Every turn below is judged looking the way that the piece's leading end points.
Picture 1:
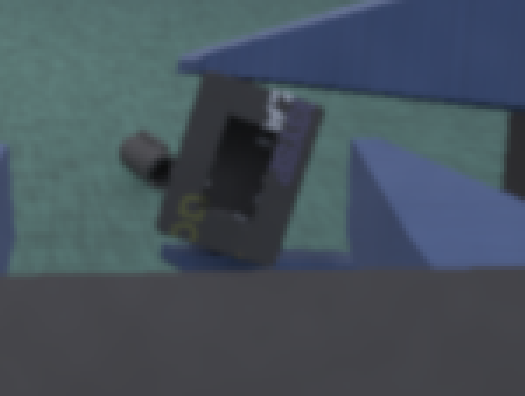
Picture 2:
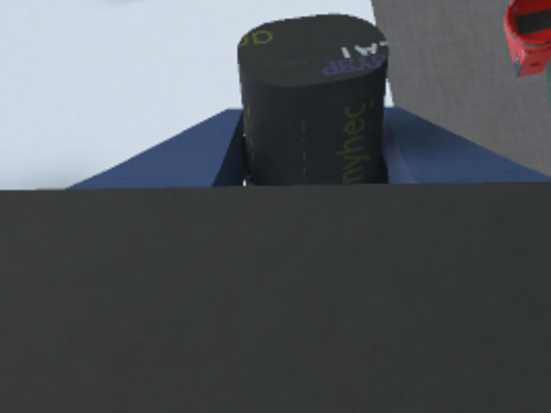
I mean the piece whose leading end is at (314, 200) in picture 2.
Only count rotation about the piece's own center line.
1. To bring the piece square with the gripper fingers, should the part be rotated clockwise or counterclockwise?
Clockwise
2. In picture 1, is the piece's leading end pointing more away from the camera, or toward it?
Toward
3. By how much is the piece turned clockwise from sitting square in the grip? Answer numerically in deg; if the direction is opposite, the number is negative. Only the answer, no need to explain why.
-12
